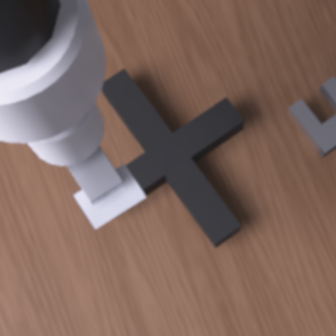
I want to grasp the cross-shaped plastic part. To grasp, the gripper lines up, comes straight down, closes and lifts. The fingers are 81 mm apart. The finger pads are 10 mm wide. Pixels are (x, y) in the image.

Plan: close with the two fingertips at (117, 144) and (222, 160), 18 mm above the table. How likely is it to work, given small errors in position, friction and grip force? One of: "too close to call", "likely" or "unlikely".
too close to call
